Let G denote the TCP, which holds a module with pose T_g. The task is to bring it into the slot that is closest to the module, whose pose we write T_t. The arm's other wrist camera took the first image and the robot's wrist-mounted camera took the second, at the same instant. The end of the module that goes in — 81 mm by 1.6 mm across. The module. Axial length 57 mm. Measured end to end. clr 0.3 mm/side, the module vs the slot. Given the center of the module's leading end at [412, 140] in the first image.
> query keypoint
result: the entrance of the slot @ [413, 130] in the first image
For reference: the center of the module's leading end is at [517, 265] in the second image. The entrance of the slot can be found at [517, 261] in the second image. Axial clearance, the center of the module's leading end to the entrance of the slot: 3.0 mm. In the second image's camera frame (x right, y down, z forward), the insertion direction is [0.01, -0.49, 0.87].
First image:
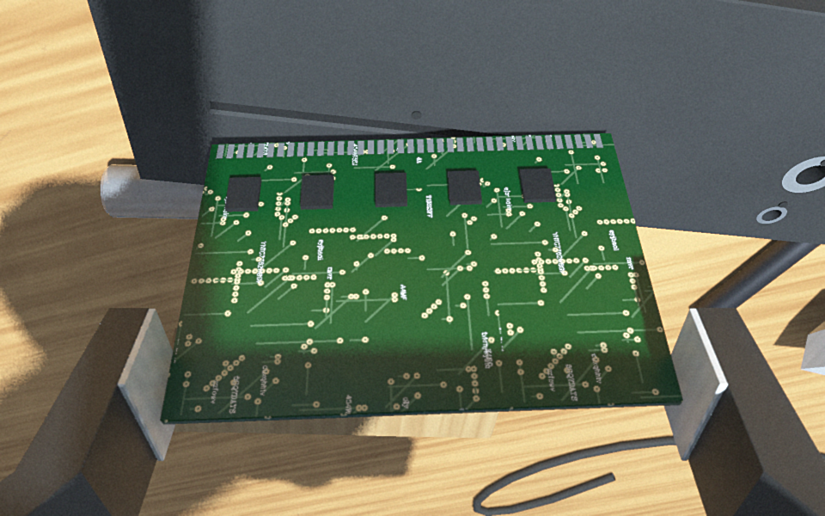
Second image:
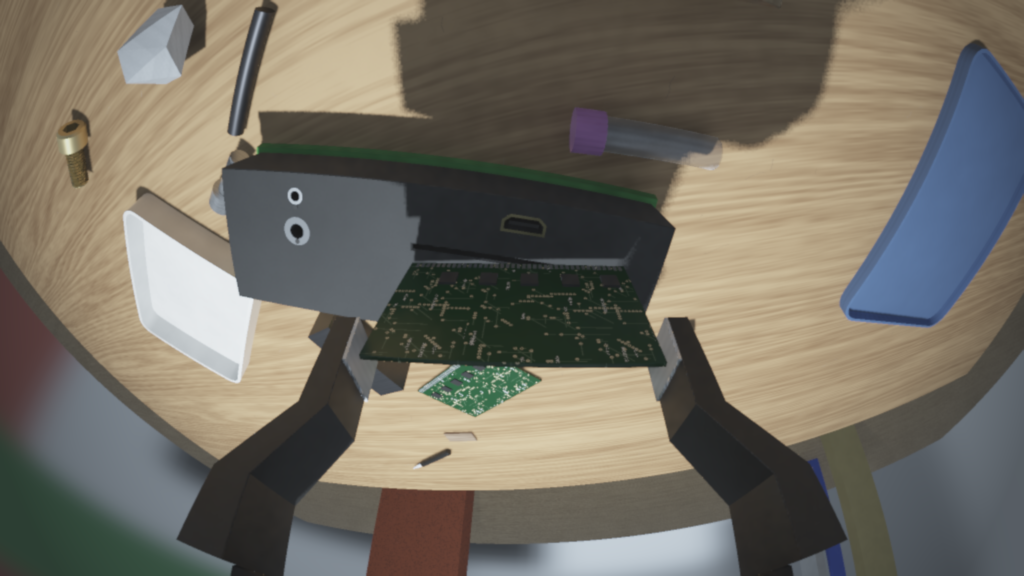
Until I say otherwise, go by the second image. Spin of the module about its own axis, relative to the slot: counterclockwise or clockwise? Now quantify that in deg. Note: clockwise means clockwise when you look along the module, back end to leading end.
9° counterclockwise
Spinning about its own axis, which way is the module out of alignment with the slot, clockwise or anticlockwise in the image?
It's out anticlockwise.
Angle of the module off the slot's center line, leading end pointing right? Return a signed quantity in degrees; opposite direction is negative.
2
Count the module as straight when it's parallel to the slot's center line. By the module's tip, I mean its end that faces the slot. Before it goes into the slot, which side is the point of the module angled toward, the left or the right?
It's angled toward the right.
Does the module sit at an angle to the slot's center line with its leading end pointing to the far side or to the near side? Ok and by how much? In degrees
0°
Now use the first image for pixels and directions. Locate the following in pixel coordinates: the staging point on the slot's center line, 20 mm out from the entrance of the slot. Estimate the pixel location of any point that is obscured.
[413, 206]
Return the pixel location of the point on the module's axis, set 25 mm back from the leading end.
[416, 241]
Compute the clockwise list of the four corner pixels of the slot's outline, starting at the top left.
[216, 104], [596, 147], [592, 154], [217, 112]
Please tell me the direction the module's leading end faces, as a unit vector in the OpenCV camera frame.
[-0.04, -0.83, 0.55]
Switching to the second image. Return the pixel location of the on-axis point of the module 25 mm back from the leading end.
[515, 299]
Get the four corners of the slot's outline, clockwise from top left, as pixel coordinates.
[415, 244], [615, 274], [613, 279], [415, 249]
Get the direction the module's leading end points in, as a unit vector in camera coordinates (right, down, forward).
[0.04, -0.48, 0.88]
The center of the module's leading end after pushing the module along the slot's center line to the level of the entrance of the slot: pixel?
[517, 262]
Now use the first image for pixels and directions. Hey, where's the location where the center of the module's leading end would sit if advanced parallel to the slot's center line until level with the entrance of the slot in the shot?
[412, 130]
